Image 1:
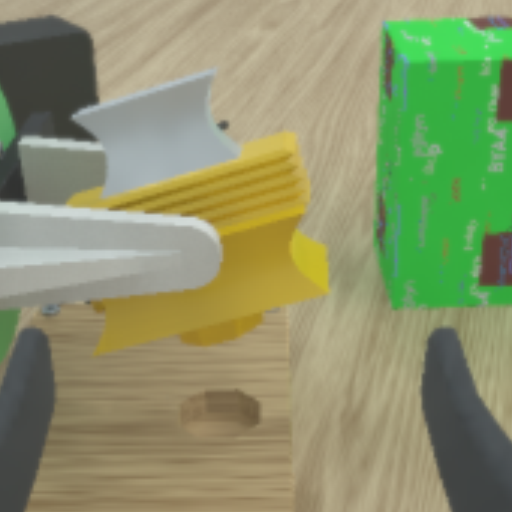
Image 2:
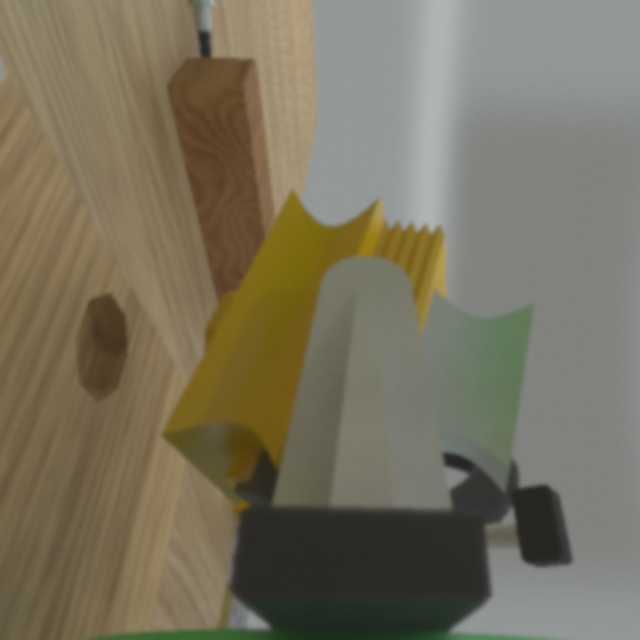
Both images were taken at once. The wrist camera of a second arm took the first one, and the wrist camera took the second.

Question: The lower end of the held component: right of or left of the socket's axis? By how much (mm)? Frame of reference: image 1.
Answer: 2.5 mm right

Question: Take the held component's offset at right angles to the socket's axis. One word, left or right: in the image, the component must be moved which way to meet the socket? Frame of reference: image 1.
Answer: left

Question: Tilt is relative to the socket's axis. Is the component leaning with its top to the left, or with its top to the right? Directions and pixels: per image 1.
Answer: Top to the left

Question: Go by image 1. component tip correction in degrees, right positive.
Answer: -15

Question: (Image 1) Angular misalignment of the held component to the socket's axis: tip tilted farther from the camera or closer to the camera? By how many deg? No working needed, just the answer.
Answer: 10° closer

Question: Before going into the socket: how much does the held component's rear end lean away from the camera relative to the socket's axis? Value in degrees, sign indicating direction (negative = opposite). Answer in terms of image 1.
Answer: 10

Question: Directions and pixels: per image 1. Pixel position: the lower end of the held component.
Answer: (224, 326)

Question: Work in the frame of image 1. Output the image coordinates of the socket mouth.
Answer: (219, 413)

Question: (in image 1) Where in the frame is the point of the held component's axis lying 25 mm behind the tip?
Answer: (192, 231)

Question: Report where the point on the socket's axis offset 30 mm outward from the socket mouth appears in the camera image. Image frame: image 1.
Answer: (213, 312)

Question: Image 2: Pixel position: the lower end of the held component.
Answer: (231, 339)

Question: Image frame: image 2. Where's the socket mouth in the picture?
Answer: (104, 346)

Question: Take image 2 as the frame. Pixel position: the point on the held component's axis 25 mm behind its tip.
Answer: (344, 360)

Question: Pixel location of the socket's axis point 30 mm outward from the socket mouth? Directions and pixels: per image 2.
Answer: (249, 349)

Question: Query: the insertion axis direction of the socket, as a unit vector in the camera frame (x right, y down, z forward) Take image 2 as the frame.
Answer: [-1.00, -0.02, 0.01]

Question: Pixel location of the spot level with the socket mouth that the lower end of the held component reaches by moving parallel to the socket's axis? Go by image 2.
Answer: (108, 336)

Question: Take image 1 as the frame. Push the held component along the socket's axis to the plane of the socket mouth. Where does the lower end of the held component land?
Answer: (229, 413)

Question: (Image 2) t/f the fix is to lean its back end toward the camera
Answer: false

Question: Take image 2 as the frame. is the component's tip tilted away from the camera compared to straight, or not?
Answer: yes
